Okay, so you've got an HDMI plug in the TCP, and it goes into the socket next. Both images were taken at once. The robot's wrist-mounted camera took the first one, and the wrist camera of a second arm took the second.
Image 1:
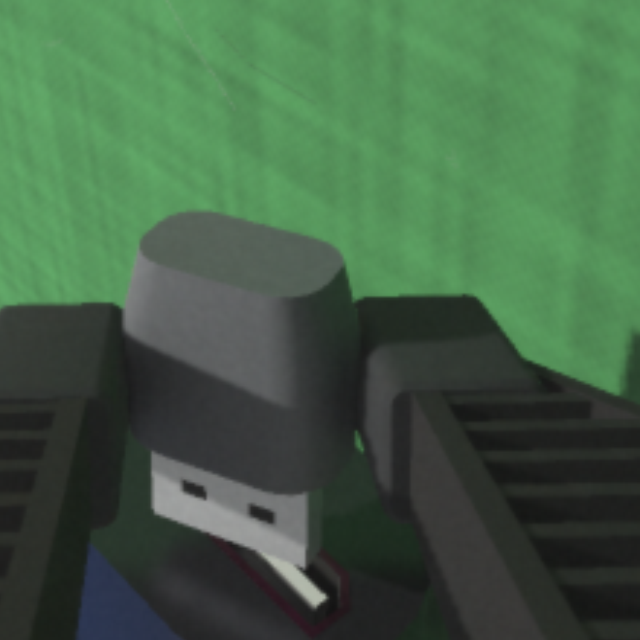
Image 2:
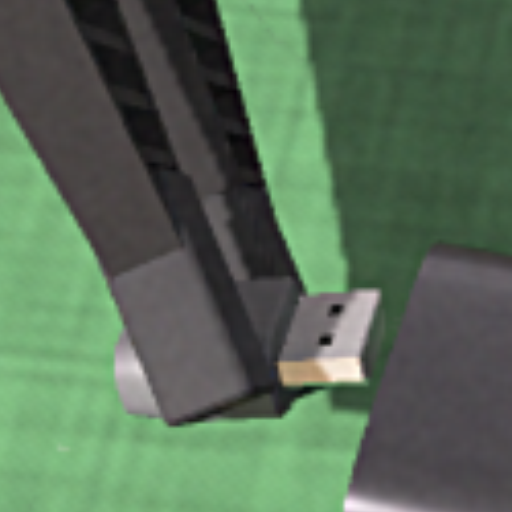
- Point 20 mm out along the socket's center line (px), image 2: [240, 316]

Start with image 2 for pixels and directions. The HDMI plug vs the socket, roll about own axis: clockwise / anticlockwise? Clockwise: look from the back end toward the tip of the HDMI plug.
Anticlockwise

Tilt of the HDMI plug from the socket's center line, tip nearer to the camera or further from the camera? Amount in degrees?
Nearer, 1°
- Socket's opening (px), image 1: [276, 552]
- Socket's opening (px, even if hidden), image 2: [419, 350]

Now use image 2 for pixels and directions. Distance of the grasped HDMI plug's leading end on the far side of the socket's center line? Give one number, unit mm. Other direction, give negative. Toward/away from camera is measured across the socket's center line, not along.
-3.0
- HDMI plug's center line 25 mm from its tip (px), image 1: [240, 266]
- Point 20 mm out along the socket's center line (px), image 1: [281, 402]
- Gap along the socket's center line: 4.4 mm
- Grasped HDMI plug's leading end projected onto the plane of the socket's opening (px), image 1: [240, 556]
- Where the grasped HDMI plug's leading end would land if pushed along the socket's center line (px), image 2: [414, 348]
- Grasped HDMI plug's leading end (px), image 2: [374, 340]
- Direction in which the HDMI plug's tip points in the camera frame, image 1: [0.04, 0.83, 0.55]
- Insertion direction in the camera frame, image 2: [0.97, 0.19, -0.12]
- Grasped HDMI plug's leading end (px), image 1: [241, 526]
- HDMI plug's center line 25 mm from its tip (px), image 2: [147, 355]

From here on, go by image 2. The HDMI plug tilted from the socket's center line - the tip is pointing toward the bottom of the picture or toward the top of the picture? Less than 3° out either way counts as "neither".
Up

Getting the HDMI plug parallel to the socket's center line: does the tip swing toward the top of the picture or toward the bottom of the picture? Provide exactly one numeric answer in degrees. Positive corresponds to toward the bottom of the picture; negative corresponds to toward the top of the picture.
+14
